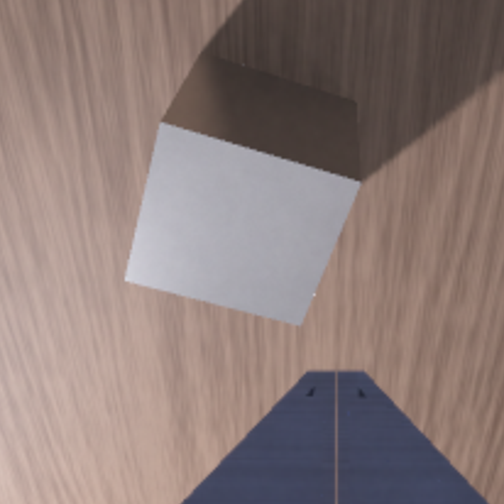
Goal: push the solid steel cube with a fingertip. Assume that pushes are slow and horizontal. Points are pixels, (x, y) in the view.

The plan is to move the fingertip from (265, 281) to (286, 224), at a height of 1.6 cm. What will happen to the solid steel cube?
It slides, and turns counterclockwise by about 20° (seen from above).
